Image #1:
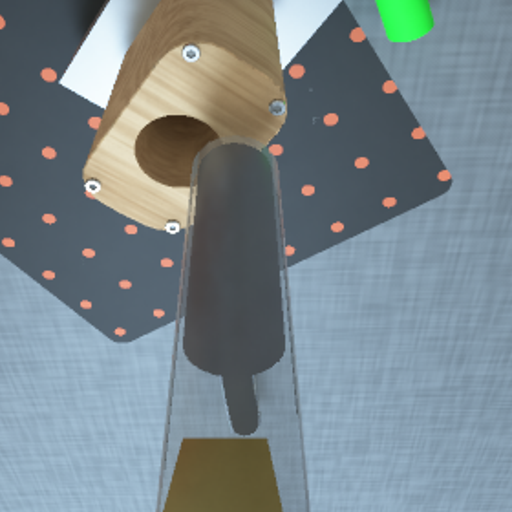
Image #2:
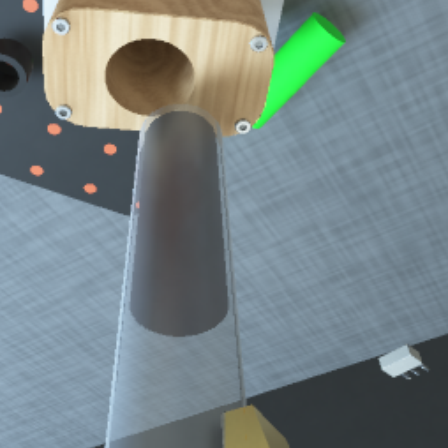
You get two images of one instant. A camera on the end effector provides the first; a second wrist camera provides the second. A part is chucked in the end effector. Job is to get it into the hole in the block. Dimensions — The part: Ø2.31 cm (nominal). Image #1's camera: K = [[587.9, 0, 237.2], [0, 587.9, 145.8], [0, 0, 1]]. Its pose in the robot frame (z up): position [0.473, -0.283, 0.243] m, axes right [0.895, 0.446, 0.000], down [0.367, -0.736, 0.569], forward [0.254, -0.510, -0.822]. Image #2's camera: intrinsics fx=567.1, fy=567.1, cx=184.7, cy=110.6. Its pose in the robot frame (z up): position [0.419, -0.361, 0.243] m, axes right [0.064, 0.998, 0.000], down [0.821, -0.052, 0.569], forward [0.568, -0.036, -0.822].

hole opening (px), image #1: (179, 152)
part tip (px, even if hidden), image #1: (235, 169)
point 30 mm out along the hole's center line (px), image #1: (169, 225)
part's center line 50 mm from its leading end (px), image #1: (234, 319)
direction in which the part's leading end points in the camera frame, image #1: [0.00, -0.57, 0.82]
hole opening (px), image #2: (150, 79)
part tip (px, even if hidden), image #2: (180, 135)
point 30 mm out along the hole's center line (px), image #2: (143, 145)
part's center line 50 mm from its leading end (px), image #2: (179, 281)
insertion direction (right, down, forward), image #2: [0.00, -0.57, 0.82]
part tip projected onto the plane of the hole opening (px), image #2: (181, 117)
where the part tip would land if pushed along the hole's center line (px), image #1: (235, 150)
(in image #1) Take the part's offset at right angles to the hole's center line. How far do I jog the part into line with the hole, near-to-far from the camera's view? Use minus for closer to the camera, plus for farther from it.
+2 mm
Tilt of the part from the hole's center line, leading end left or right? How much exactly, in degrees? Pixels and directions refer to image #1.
0 degrees
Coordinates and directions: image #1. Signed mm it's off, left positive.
-16 mm
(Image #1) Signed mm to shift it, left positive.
16 mm
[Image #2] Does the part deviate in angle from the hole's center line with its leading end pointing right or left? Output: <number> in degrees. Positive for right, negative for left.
0
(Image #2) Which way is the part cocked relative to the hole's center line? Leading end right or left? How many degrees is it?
0 degrees
